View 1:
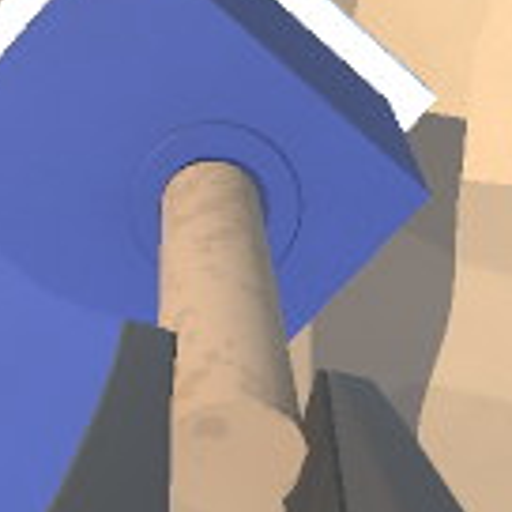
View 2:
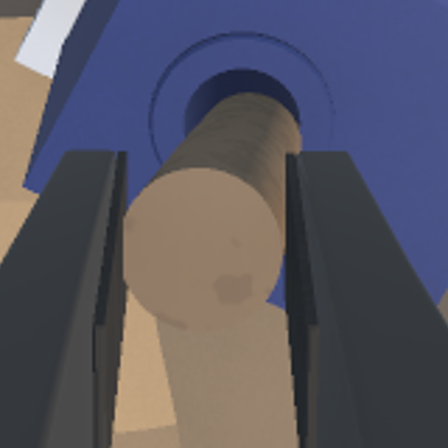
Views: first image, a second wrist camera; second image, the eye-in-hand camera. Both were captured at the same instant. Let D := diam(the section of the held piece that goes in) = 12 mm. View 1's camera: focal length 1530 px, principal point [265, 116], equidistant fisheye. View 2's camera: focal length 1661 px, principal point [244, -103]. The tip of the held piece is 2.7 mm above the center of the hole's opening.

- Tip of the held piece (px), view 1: [210, 204]
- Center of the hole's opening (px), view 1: [215, 208]
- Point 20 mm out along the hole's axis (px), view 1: [212, 266]
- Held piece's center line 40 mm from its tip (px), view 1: [229, 422]
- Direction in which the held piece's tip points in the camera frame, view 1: [-0.07, -0.43, 0.90]
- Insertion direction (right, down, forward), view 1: [-0.02, -0.23, 0.97]
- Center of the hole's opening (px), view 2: [241, 124]
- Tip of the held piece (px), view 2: [249, 144]
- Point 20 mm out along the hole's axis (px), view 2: [245, 200]
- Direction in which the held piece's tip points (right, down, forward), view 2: [0.09, -0.03, 1.00]
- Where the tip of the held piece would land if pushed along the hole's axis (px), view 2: [249, 134]
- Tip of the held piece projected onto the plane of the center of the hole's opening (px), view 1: [211, 197]
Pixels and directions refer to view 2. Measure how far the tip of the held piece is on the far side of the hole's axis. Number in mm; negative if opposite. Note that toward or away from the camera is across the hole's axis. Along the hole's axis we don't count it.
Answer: 1.2
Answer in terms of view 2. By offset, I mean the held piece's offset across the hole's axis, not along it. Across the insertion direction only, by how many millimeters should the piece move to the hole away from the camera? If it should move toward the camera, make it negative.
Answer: -1.2 mm
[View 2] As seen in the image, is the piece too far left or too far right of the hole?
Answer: Too far right
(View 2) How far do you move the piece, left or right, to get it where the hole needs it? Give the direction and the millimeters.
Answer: 0.7 mm left
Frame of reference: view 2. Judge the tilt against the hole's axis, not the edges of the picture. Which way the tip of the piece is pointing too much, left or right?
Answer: It points too much to the right.
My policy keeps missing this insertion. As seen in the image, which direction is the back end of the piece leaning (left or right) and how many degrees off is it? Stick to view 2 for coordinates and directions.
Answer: Left, 6 degrees
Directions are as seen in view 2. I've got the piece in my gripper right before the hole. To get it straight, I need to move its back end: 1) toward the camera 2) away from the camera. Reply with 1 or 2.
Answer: 2
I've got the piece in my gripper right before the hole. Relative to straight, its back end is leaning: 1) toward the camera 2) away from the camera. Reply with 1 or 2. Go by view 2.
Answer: 1
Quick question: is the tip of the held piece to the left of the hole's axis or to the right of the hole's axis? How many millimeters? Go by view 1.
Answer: Left, 0.5 mm
